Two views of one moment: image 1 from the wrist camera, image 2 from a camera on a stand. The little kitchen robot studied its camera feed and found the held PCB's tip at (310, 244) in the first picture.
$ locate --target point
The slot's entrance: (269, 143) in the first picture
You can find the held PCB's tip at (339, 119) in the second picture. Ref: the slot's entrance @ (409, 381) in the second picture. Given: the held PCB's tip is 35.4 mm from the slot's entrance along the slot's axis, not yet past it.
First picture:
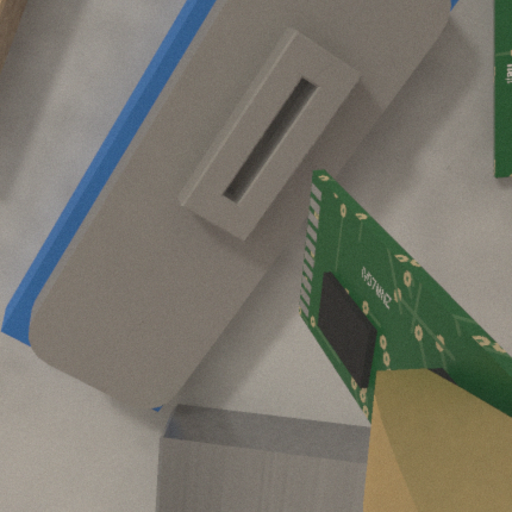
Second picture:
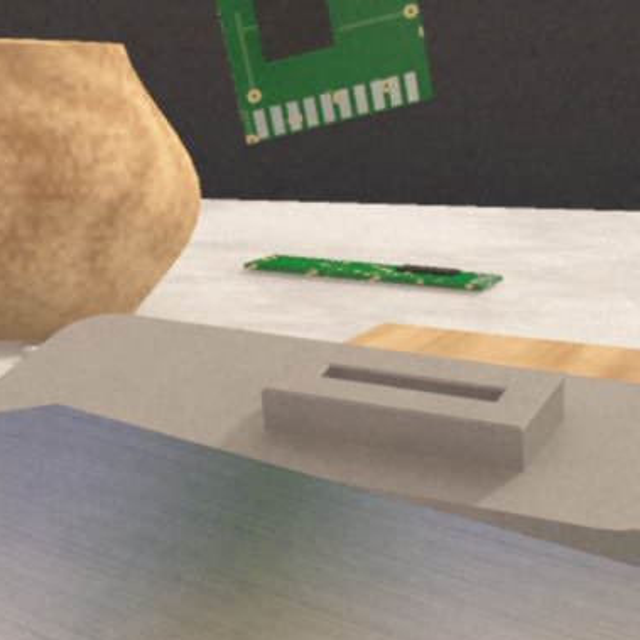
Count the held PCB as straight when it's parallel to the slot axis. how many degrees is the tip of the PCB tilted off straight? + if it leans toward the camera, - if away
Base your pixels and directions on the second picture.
-7°

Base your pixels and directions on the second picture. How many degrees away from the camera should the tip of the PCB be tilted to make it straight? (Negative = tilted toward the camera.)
-7°

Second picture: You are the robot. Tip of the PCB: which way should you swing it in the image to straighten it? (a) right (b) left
b

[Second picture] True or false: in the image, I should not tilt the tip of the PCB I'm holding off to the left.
False

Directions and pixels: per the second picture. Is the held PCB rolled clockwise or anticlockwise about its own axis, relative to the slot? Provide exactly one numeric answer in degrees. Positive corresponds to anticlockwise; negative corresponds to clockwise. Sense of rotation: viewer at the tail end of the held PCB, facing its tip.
34

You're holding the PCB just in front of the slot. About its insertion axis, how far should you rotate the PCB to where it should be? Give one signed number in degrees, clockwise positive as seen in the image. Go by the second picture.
+34°

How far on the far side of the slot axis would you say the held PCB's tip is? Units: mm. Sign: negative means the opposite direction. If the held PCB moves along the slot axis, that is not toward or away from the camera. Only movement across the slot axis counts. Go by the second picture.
0.1

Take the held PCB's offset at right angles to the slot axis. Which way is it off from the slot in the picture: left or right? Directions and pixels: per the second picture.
Left

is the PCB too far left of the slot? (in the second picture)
yes
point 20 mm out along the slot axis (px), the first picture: (294, 172)
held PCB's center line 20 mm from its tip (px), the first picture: (366, 315)
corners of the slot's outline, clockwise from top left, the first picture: (302, 77), (318, 87), (237, 204), (223, 195)
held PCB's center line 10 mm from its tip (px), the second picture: (324, 41)
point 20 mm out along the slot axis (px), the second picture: (400, 235)
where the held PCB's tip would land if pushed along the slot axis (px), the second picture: (359, 384)
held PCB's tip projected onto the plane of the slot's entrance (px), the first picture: (262, 178)

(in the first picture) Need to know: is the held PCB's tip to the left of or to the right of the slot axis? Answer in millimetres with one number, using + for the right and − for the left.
-0.6
